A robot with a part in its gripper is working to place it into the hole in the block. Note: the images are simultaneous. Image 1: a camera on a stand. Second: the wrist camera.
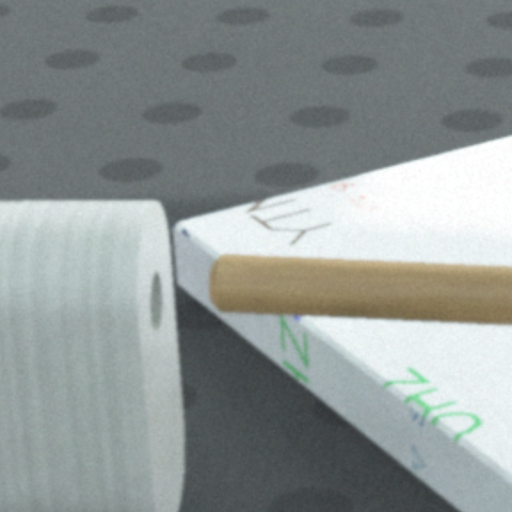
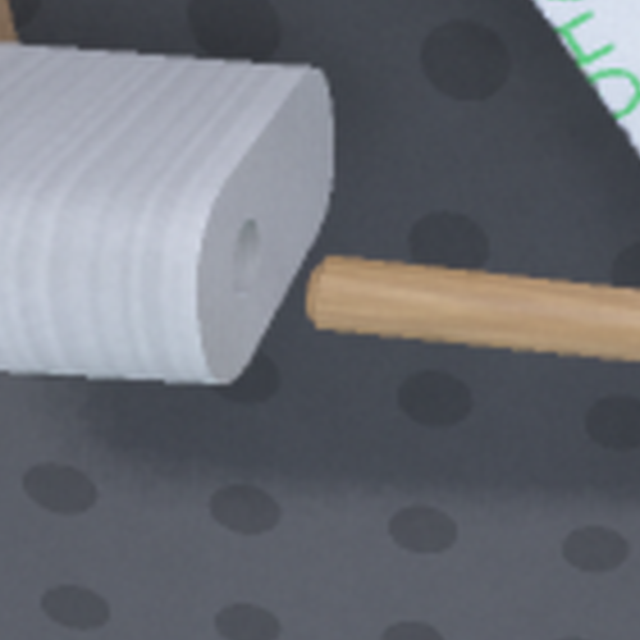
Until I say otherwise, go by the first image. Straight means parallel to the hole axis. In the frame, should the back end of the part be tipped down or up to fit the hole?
up

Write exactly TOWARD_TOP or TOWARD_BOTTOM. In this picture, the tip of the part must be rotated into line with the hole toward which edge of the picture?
TOWARD_BOTTOM

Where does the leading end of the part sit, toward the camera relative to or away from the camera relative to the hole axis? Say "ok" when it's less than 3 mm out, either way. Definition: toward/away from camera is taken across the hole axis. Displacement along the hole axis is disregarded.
ok

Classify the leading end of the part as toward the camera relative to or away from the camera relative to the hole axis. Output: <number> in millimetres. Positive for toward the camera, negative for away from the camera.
2.0

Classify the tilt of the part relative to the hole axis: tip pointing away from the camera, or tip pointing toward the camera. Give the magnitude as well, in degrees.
3 deg away

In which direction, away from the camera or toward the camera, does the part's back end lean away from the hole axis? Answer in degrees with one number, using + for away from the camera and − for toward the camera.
-3
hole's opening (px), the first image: (156, 302)
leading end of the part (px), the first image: (213, 282)
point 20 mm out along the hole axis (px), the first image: (347, 303)
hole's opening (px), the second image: (247, 258)
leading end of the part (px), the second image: (313, 290)
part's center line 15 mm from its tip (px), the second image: (493, 309)
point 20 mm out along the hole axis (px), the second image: (482, 273)
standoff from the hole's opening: 6.3 mm
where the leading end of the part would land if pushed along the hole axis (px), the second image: (236, 285)
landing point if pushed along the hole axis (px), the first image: (152, 282)

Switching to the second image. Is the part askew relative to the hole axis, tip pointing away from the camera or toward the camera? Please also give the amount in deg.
3 deg toward
